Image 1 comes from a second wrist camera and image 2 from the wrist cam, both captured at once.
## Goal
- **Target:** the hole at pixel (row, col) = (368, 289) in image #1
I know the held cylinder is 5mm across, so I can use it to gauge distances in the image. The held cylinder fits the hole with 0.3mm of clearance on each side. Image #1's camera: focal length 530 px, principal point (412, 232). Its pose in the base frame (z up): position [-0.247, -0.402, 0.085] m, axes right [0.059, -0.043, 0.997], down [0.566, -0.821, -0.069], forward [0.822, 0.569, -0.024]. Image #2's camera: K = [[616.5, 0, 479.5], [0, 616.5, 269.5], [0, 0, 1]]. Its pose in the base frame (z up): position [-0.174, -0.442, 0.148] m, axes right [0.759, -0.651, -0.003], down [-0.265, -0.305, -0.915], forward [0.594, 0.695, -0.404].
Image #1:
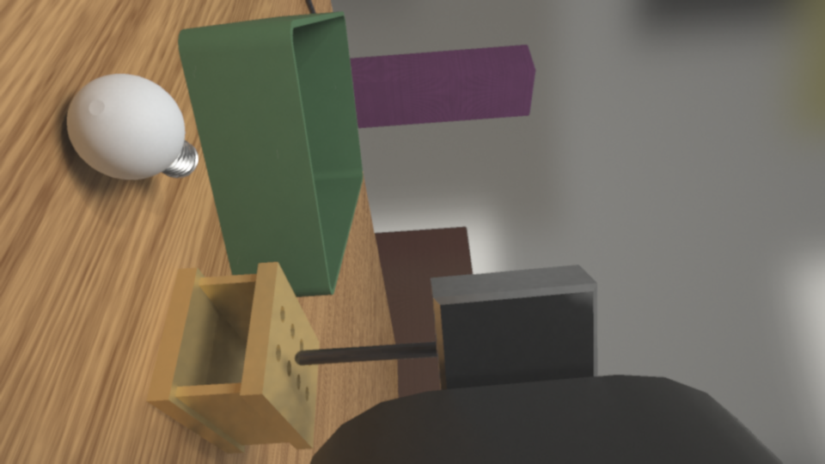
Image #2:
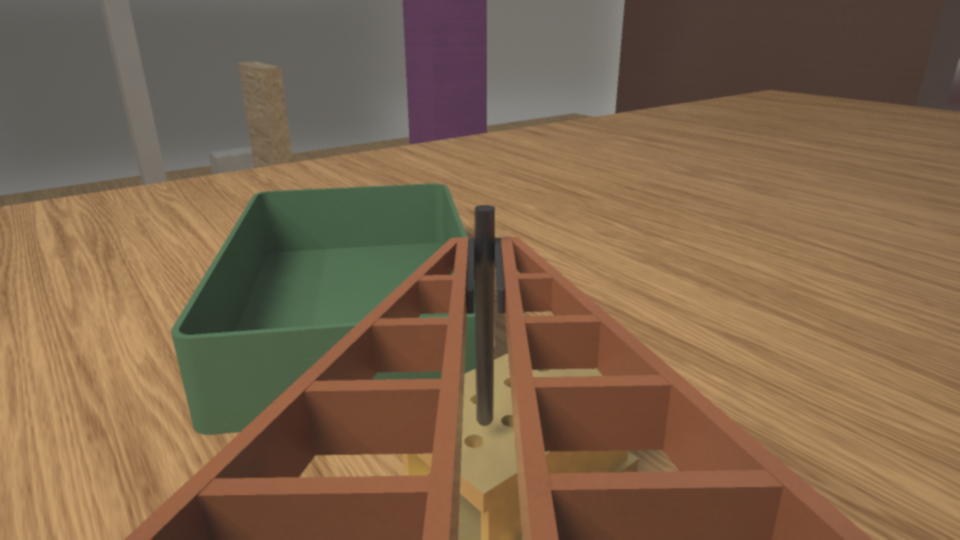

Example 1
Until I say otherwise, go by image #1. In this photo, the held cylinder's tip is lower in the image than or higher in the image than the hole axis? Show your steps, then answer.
Tip at (294, 358), hole at (289, 368)
Gap along the axis ≈ 4.6 mm
Pushed straight in, it lands at (280, 359)
Its miss has a component of 9.8 px toward the top of the picture
Scale that way ≈ 3.03 px/mm
Offset = 9.8 / 3.03 = 3.2 mm
Answer: higher

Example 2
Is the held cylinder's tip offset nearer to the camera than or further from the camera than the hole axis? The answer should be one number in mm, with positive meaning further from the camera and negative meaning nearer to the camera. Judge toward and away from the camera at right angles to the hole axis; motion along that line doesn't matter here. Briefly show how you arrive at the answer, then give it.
Image #1: tip at (294, 358), hole at (289, 368)
Image #2: tip at (484, 424), hole at (510, 420)
Let g be the gap along the axis, d the offset away from image #1's camera, and s the offset downward in image #1
s ≈ -3.2 mm
In image #1 it looks 1.8 mm out along the axis: 0.97 g + 0.26 d = 1.8
In image #2 it looks -7.2 mm across the axis (right is positive): 0.41 d + 0.91 s = -7.2
Solving: g = 4.7 mm, d = -10.5 mm
Answer: -10.5

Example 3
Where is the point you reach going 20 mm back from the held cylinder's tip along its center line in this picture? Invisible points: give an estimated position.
(355, 354)

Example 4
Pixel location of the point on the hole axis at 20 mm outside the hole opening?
(346, 364)

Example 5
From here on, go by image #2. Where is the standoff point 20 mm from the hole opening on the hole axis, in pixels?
(511, 362)

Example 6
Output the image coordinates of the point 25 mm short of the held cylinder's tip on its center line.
(484, 347)

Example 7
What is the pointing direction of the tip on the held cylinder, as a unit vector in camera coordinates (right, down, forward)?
[0.00, 0.91, 0.40]

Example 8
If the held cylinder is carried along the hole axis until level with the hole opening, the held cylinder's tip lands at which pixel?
(484, 437)

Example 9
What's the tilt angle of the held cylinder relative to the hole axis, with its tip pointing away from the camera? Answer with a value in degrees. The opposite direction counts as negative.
0
